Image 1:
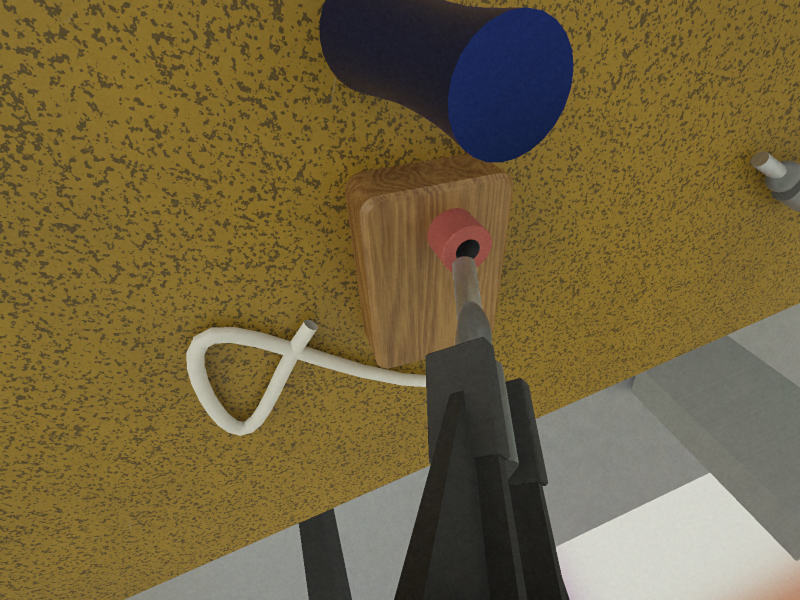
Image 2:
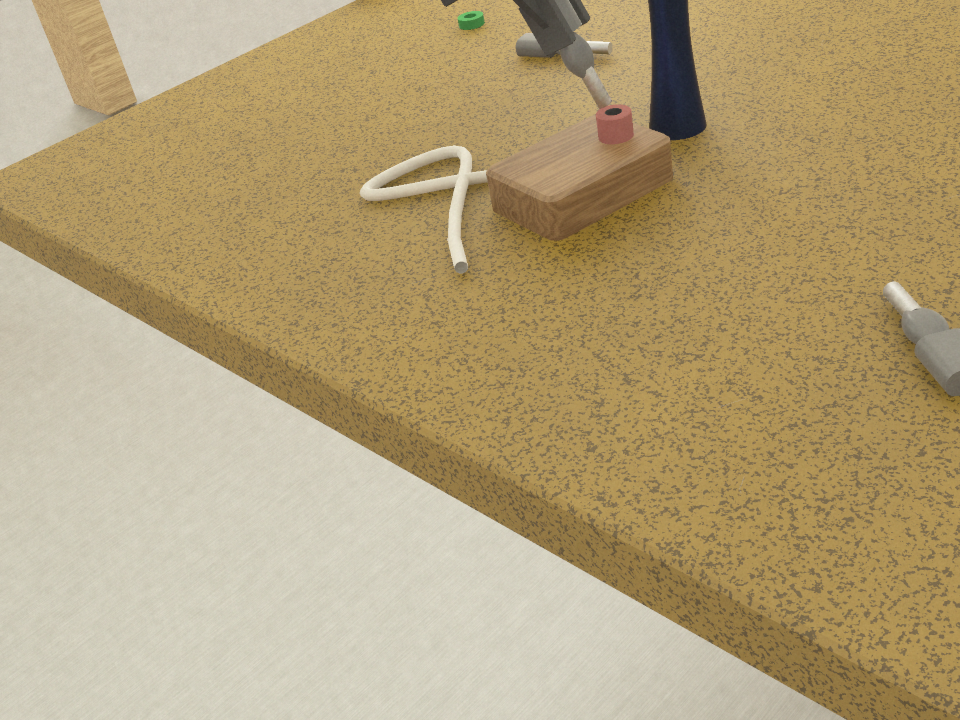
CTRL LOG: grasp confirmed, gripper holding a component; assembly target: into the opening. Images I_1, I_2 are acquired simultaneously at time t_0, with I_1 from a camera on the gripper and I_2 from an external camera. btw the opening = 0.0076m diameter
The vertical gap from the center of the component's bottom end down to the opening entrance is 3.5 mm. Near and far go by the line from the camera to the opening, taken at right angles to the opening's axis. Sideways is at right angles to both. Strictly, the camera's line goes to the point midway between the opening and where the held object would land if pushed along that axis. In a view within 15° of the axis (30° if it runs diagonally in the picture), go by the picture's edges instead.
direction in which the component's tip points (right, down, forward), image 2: [0.53, 0.75, 0.39]
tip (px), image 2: (605, 104)
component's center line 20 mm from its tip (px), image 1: (470, 320)
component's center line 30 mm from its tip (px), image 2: (572, 47)
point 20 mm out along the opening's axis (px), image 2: (608, 70)

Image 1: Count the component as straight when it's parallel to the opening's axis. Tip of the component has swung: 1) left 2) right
2

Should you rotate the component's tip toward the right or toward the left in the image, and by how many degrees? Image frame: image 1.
Toward the left, 23°
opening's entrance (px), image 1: (467, 251)
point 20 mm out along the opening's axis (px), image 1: (501, 289)
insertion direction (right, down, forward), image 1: [-0.32, -0.59, 0.74]
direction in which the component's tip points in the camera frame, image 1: [0.01, -0.79, 0.61]
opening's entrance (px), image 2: (613, 111)
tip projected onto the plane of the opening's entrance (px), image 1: (458, 257)
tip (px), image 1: (463, 264)
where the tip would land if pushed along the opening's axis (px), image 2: (606, 111)
